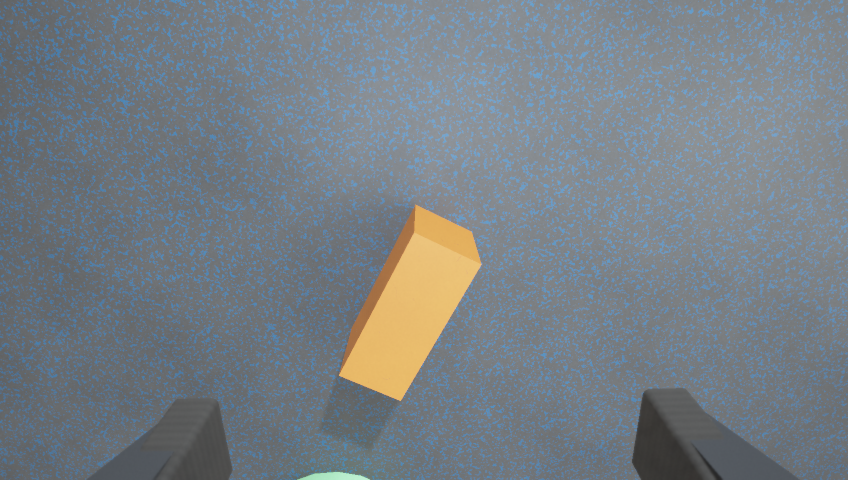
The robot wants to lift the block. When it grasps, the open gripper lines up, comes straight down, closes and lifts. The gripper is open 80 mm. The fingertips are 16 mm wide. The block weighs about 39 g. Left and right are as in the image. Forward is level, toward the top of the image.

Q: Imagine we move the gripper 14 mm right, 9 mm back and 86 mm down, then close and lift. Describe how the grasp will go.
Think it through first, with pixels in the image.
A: Open fingertips: (356, 286) and (571, 281)
Their height above the table: 9 mm
Way in: clear.
The fingers overlap it by 22 mm from their tips.
Width at the pads: 29 mm
Once gripped, the pads press on it head-on.
Weight: about 39 g
Center of mass: (408, 300), 3 mm horizontally from the middle of where it's gripped
The pads can hold that.
Answer: It's held firmly, and lifts cleanly.

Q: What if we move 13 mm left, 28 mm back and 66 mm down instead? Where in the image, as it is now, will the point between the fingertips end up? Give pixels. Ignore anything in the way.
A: (388, 359)

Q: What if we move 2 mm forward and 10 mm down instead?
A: (430, 389)

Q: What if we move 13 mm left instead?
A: (364, 431)

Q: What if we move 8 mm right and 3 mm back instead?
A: (471, 444)

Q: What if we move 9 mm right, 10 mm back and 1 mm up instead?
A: (476, 475)
